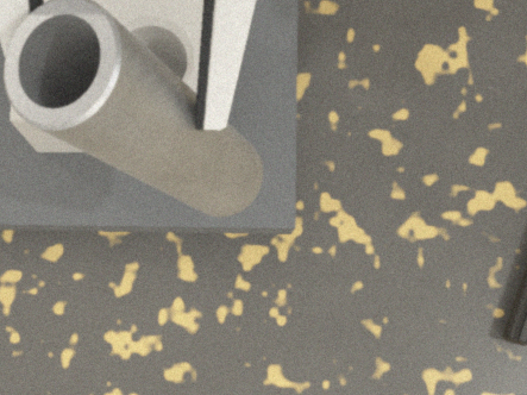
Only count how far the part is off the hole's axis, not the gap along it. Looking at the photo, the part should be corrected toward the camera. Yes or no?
No
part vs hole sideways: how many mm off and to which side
16.2 mm, right
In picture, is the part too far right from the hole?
Yes
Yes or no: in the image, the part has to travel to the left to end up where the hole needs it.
Yes
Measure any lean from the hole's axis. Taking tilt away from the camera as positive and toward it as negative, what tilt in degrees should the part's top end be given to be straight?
-2°
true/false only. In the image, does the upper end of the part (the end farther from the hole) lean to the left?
true
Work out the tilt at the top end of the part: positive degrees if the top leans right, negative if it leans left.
-20°
